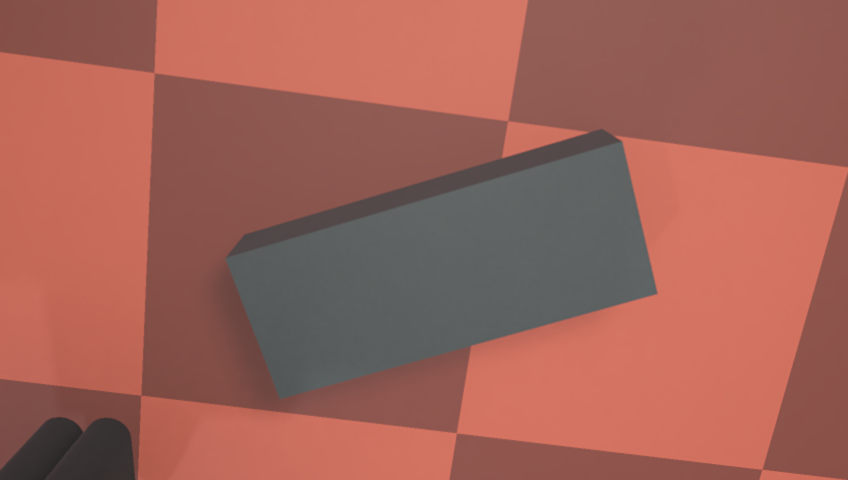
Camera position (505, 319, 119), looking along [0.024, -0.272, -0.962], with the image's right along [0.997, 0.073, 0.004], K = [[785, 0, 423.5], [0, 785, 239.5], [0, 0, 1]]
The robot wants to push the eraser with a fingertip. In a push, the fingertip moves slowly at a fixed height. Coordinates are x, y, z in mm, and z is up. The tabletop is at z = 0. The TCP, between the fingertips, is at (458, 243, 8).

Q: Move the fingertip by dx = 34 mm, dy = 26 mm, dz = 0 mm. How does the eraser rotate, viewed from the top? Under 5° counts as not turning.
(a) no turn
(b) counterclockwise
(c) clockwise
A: a

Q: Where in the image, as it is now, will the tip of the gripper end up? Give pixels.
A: (313, 345)

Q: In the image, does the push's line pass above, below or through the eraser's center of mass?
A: Through it

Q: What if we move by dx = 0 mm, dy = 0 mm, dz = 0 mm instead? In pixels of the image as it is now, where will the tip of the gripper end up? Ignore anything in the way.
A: (94, 476)
